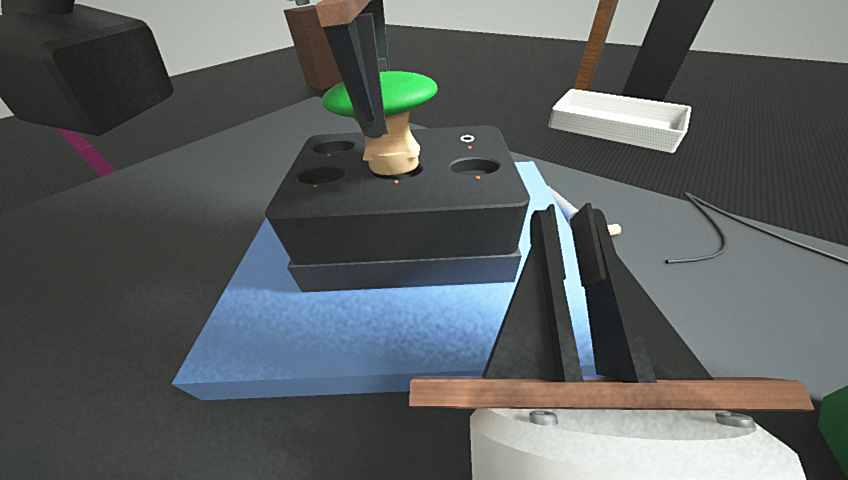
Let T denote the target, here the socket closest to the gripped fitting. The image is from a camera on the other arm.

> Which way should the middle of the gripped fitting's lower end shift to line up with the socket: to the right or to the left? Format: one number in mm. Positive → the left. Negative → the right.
-1.6
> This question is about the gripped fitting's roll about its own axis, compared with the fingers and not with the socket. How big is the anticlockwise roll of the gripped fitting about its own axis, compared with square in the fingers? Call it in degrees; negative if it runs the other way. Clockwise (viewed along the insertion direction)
-5
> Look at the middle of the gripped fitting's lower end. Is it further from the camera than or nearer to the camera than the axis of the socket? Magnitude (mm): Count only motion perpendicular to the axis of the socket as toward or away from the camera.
Nearer, 1.3 mm
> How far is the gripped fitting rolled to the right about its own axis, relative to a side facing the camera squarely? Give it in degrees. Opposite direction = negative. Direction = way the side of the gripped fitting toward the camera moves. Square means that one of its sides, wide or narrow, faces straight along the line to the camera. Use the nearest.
-14
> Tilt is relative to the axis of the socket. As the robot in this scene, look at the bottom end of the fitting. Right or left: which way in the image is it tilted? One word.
right
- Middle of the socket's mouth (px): (397, 169)
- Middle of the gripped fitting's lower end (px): (394, 166)
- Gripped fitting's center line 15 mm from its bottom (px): (389, 142)
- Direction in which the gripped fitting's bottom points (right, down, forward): [0.11, 0.70, 0.71]
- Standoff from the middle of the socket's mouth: 3.3 mm
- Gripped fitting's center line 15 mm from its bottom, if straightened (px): (391, 142)
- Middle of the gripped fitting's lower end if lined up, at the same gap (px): (396, 165)
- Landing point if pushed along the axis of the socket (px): (395, 171)
